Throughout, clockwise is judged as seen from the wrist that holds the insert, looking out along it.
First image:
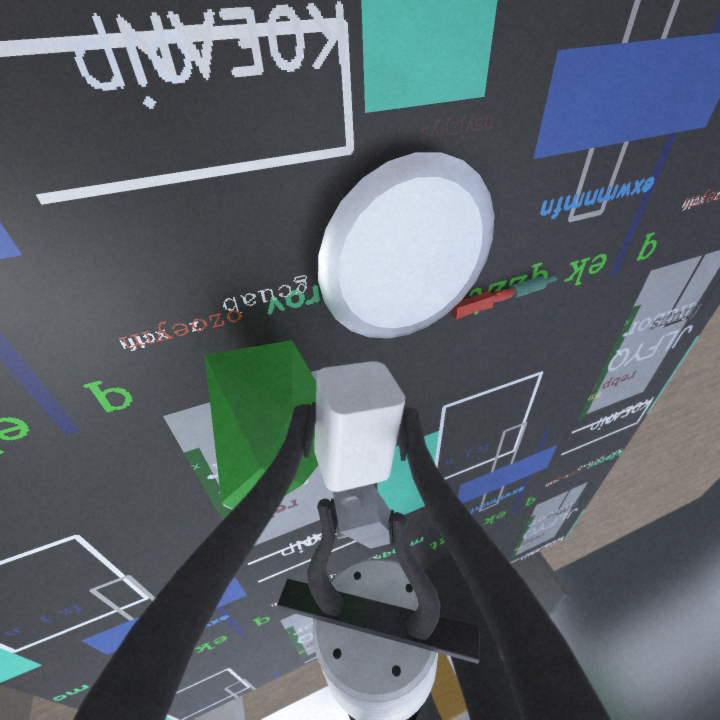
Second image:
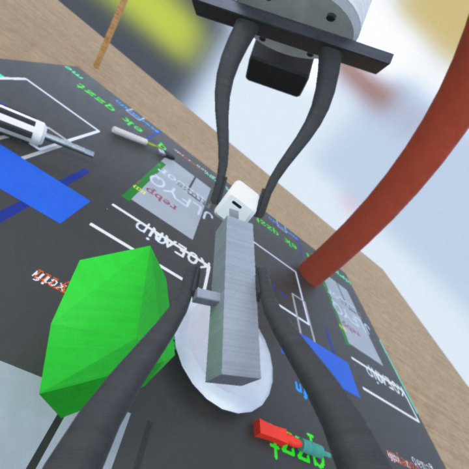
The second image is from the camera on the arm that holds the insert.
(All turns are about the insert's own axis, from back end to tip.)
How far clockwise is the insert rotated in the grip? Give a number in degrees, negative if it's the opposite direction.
24

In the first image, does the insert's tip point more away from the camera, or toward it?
toward

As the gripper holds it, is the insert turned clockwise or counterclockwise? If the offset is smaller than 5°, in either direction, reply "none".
clockwise
